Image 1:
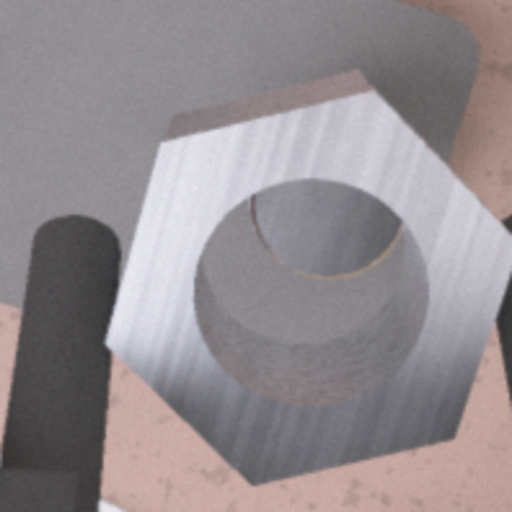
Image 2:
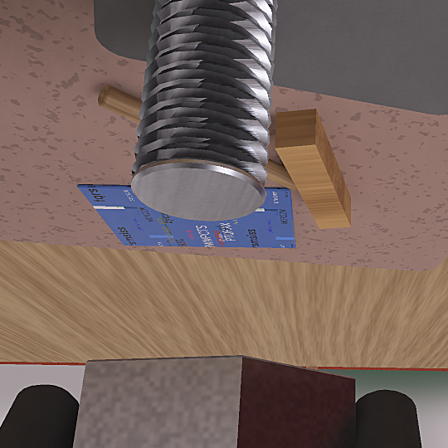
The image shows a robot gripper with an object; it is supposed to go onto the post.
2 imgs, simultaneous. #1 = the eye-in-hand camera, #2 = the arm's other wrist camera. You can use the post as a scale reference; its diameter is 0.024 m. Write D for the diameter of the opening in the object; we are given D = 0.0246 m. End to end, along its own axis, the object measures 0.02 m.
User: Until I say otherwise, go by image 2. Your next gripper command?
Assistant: Move the object 5 mm left and 1 mm to the near side. Then push it straight on.
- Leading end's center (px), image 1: (302, 246)
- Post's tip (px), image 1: (330, 203)
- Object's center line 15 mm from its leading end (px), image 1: (308, 280)
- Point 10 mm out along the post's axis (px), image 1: (334, 219)
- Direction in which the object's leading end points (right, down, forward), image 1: [0.00, -0.18, 0.98]
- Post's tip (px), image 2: (198, 196)
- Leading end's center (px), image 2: (216, 380)
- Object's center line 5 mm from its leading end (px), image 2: (214, 413)
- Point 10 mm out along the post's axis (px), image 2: (193, 251)
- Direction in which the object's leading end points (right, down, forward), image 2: [0.01, -0.92, 0.38]
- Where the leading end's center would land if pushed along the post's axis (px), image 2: (230, 201)
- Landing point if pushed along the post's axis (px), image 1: (293, 193)
